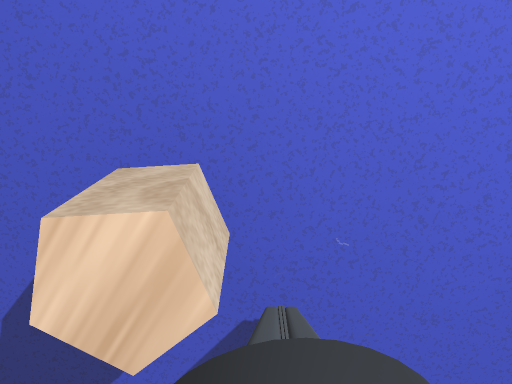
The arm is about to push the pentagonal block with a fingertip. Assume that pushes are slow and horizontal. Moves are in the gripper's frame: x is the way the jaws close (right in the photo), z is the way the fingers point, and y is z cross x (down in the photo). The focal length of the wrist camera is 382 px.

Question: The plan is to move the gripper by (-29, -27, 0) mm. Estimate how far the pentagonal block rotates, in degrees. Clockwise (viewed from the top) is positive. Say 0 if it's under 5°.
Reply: 0
